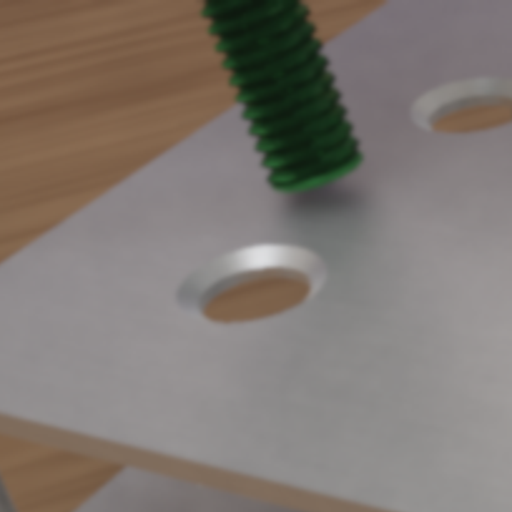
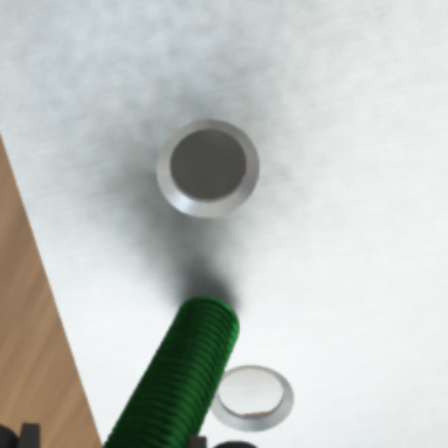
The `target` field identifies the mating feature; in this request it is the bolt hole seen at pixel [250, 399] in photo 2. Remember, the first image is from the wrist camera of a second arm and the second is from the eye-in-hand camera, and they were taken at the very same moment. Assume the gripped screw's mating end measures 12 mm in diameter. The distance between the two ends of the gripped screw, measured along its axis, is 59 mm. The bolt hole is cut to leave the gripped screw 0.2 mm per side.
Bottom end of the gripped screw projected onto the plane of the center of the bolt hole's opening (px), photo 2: (208, 315)
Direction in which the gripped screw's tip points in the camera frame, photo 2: [0.36, -0.55, 0.75]
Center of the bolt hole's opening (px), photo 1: (251, 283)

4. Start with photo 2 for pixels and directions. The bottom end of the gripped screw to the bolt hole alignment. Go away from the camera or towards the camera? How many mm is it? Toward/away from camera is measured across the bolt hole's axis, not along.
Away, 18.8 mm

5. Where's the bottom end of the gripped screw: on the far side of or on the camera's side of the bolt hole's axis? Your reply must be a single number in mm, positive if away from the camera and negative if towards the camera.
-18.8
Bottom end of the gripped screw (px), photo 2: (208, 323)
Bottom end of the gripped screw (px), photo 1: (318, 173)
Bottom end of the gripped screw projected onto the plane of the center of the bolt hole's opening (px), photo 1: (323, 194)

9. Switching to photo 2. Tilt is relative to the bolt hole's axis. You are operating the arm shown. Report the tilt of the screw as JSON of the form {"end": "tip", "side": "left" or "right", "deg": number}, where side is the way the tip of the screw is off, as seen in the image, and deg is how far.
{"end": "tip", "side": "right", "deg": 12}

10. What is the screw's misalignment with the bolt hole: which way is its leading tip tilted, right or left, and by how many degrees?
Right, 12 degrees

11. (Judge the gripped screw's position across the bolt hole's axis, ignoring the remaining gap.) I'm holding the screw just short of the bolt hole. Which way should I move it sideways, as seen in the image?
Right.
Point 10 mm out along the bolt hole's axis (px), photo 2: (251, 432)
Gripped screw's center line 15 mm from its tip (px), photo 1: (269, 46)

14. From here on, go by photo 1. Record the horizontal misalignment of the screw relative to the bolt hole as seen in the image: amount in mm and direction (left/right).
10.4 mm right
